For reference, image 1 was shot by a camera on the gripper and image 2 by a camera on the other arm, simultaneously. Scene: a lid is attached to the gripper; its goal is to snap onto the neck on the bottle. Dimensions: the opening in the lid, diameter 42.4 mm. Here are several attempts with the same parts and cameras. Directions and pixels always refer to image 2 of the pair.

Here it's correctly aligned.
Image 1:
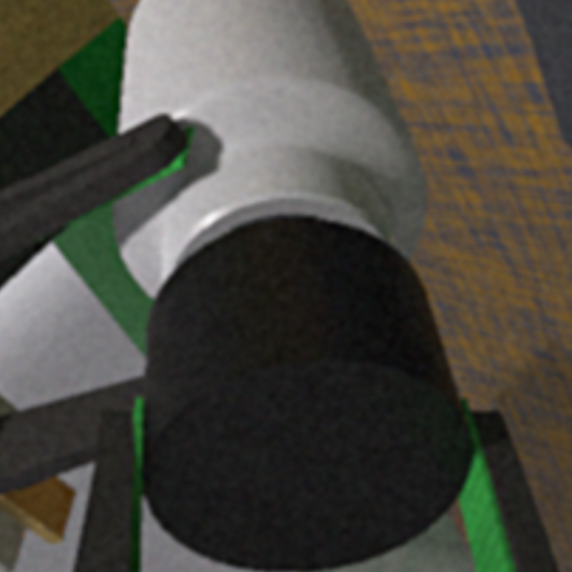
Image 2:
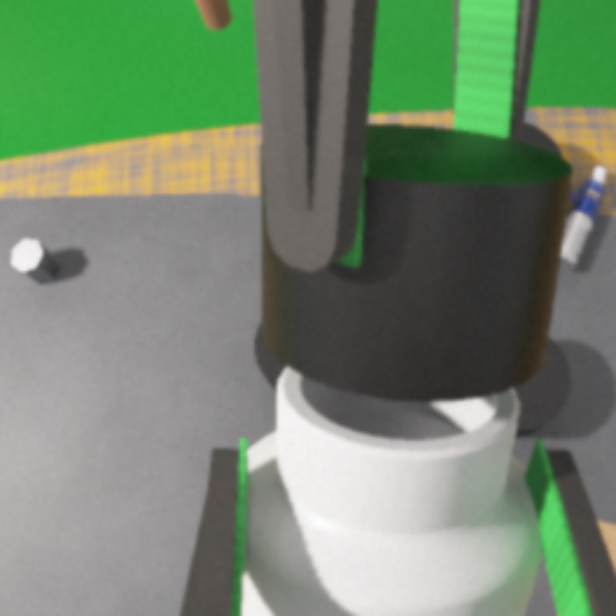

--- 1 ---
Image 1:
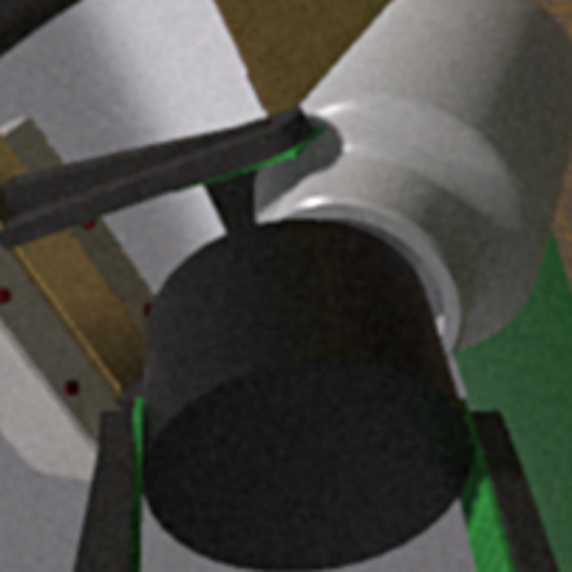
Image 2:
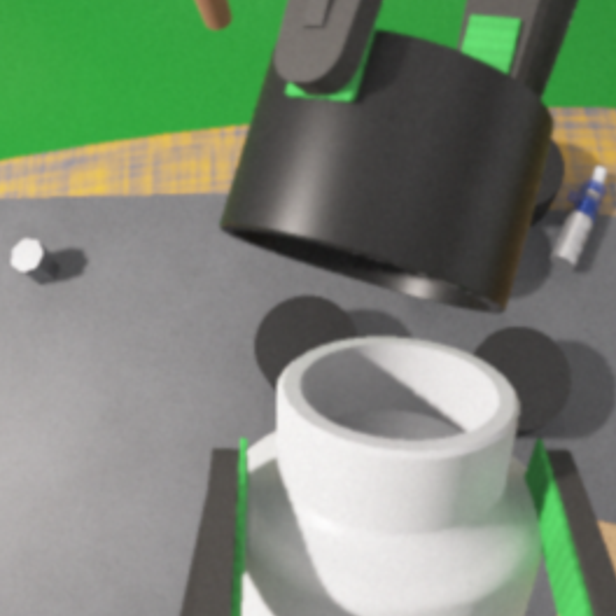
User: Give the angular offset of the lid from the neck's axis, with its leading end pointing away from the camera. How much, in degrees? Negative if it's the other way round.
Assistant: -25

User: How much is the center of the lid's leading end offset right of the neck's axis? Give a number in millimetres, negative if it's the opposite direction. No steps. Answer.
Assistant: -8
